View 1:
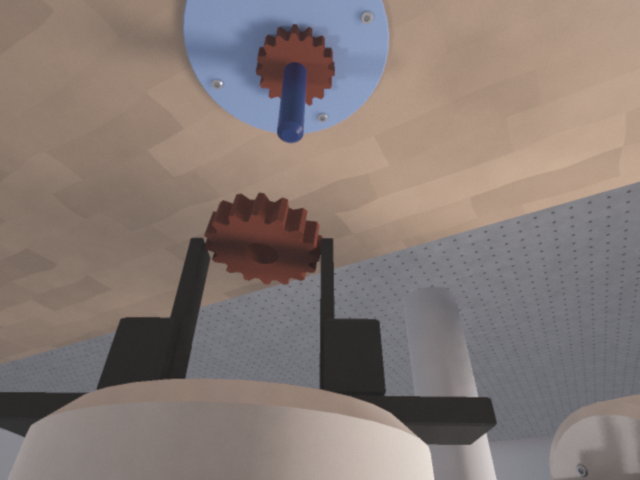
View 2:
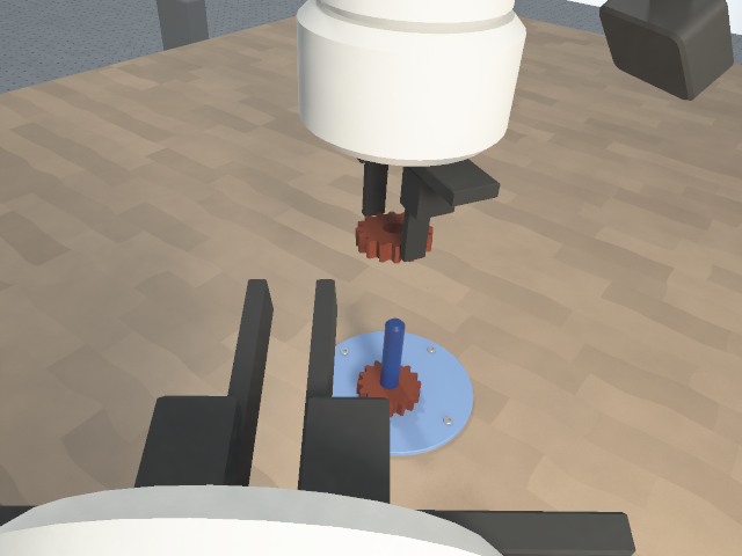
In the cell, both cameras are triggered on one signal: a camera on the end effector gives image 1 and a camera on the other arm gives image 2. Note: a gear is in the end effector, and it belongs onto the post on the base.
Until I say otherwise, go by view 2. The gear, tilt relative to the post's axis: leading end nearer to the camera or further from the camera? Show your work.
Leading end at (393, 244)
10 mm back along its center line: (394, 224)
If it were straight, that would be at (395, 226)
The difference has a component of 1.1 px further from the camera
At about 1.19 px/mm, that's 1.1 / 1.19 = 0.9 mm
Its rear end leans asin(0.9 / 10) = 5° that way, so its leading end points nearer to the camera
Answer: nearer

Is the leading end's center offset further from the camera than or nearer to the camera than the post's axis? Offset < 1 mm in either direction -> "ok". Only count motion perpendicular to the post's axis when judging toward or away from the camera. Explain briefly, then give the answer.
View 2: leading end at (393, 244), post at (395, 322)
View 1: leading end at (267, 232), post at (289, 135)
Let g be the gap along the axis, d the offset away from view 2's camera, and s the offset to the right in view 2
s ≈ -4.5 mm
In view 2 it looks 35.6 mm out along the axis: 0.75 g + 0.66 d + 0.01 s = 35.6
In view 1 it looks -4.6 mm across the axis (right is positive): -0.92 d + 0.4 s = -4.6
Solving: g = 44.8 mm, d = 3.0 mm
Answer: further

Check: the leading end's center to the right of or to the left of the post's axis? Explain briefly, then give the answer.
Leading end at (393, 244), post at (395, 322)
Gap along the axis ≈ 44.9 mm
Pushed straight on, it lands at (387, 317)
Its miss has a component of 9.0 px to the left
Scale that way ≈ 1.98 px/mm
Offset = 9.0 / 1.98 = 4.5 mm
Answer: left
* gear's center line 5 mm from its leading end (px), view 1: (263, 244)
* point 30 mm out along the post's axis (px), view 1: (285, 192)
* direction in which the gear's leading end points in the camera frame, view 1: [0.12, -0.78, 0.61]
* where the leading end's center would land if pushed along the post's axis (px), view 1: (277, 140)

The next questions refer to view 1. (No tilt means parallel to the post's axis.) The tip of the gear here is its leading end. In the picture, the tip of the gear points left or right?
right
